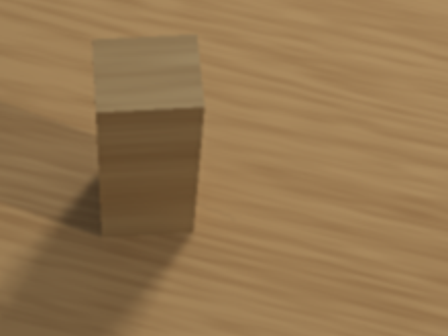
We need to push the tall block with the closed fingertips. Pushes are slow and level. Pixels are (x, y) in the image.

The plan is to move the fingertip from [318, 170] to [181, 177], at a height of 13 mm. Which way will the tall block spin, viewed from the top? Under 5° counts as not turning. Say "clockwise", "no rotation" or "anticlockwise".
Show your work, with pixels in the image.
In the image, it goes mostly left.
The center of mass is at [146, 142]. Projected to the push's height, it's at [145, 180].
The push's line passes through the center of mass.
Pushing left, through the center of mass, slides it with almost no turn.
Answer: no rotation
